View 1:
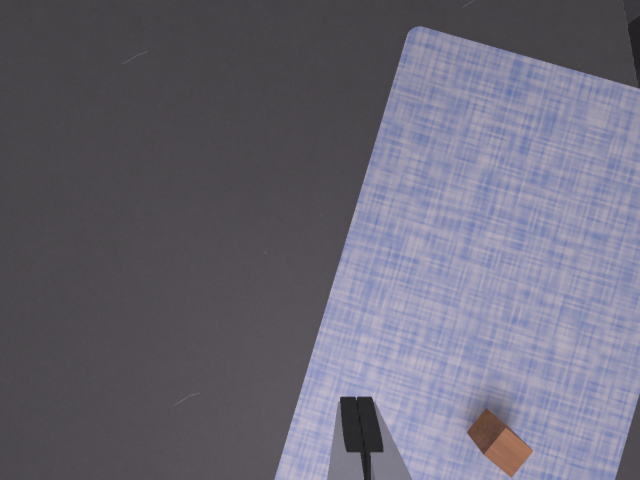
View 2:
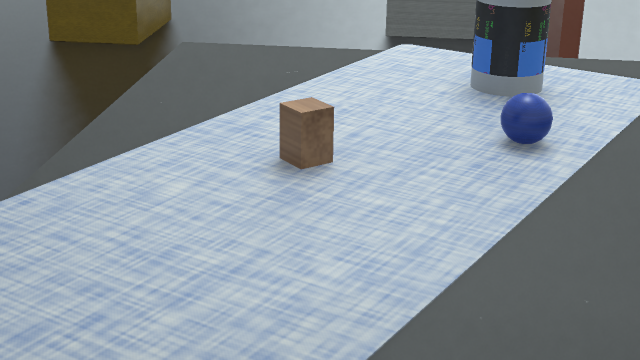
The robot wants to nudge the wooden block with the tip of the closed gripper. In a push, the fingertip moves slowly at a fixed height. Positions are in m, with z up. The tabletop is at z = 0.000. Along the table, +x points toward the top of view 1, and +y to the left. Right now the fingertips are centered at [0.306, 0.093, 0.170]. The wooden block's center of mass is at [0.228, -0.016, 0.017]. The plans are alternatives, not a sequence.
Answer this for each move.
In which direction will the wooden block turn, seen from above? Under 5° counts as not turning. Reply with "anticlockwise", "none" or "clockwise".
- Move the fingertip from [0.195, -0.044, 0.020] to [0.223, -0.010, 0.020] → clockwise
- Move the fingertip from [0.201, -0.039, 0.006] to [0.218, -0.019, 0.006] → clockwise
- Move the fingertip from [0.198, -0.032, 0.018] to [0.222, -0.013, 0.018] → clockwise
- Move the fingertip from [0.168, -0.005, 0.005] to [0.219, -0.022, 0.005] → anticlockwise
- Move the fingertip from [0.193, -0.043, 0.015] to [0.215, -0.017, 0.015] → clockwise
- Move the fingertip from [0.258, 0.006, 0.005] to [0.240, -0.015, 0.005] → clockwise
